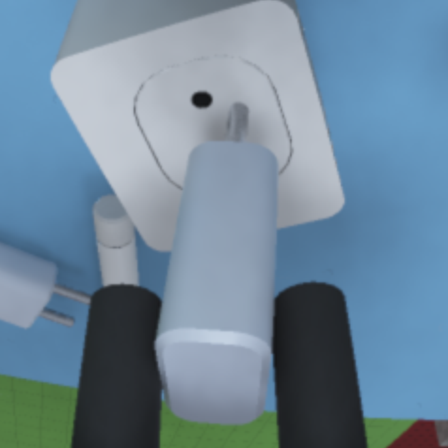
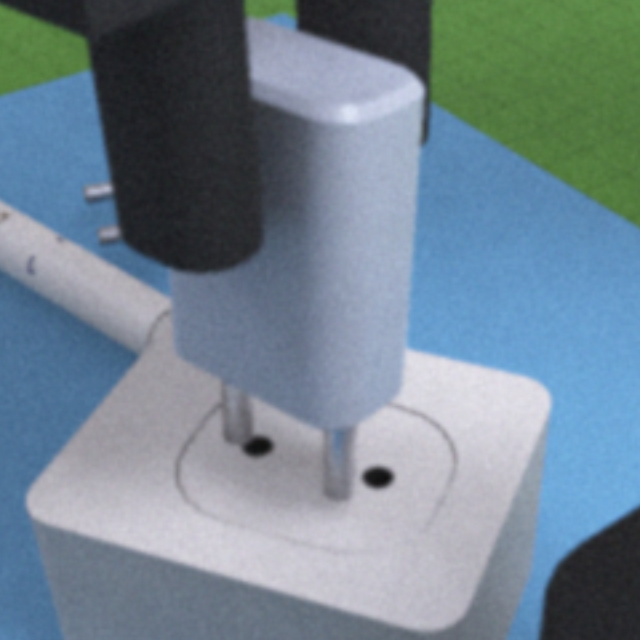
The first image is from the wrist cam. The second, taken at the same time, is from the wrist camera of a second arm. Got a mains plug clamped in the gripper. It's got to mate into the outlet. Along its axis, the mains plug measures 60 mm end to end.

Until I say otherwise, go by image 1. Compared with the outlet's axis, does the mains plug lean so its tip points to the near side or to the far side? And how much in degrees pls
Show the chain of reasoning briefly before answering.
If it were straight, the mains plug would be seen about 41° from end-on
It's seen about 41° from end-on
Its back end leans 41 - 41 = 0°
Answer: 0°
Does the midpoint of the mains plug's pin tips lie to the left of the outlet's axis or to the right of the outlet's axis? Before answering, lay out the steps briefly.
Tip at (238, 142), outlet at (215, 132)
Gap along the axis ≈ 2.4 mm
Pushed straight in, it lands at (237, 135)
Its miss has a component of 22.5 px right
Scale that way ≈ 4.45 px/mm
Offset = 22.5 / 4.45 = 5.1 mm
Answer: right
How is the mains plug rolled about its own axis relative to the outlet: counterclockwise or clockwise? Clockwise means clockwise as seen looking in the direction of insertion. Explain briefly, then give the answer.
Across its tip, its midline runs from (228, 142) to (247, 143)
Matched to the outlet, that would run from (229, 144) to (247, 141)
So it's rolled about 17° clockwise
Answer: clockwise
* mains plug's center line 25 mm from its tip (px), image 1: (229, 227)
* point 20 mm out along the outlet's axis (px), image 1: (215, 195)
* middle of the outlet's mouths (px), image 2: (317, 461)
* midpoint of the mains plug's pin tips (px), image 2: (287, 465)
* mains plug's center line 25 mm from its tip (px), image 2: (287, 317)
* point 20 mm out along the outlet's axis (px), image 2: (311, 354)
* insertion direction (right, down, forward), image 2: [-0.02, 0.76, 0.66]
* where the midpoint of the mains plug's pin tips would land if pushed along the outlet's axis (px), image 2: (288, 477)
